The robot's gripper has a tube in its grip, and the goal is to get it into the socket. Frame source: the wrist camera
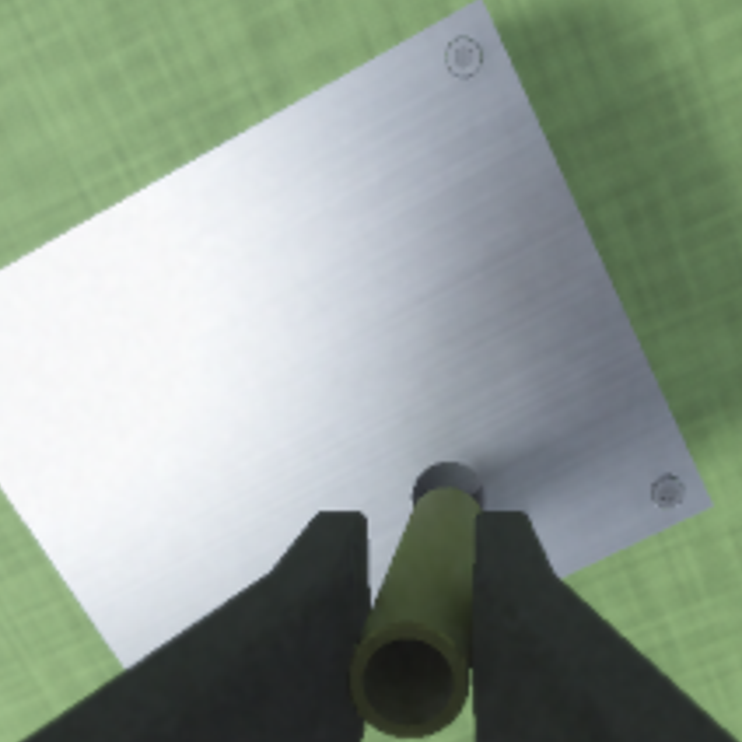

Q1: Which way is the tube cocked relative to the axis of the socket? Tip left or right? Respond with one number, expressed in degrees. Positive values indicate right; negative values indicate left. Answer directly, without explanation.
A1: 1.6

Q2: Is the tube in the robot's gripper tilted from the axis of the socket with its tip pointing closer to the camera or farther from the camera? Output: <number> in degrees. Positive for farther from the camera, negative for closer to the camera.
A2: 6.1

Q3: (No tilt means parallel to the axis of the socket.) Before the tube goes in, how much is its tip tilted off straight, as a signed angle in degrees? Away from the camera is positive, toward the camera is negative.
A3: +6.1°

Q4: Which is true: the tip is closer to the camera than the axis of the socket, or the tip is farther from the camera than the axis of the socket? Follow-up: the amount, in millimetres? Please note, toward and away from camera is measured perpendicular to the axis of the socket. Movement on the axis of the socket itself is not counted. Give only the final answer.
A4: Farther, 0.8 mm

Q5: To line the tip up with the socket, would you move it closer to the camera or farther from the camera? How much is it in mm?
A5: Closer, 0.8 mm

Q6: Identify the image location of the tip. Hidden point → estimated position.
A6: (447, 524)

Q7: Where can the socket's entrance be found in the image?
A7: (449, 497)

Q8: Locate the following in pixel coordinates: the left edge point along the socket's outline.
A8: (412, 494)

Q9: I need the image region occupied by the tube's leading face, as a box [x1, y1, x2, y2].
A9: [409, 487, 484, 561]

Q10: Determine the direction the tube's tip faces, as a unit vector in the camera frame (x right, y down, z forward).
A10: [0.02, -0.27, 0.96]

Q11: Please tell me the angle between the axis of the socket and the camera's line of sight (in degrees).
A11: 16.1 degrees

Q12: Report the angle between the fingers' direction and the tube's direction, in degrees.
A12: 6.3 degrees

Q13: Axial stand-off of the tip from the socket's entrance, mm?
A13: 11.5 mm

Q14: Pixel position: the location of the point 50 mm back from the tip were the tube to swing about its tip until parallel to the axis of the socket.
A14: (433, 661)

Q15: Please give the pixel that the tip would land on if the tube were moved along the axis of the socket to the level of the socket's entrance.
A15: (449, 502)

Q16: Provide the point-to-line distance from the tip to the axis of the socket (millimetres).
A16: 0.8 mm
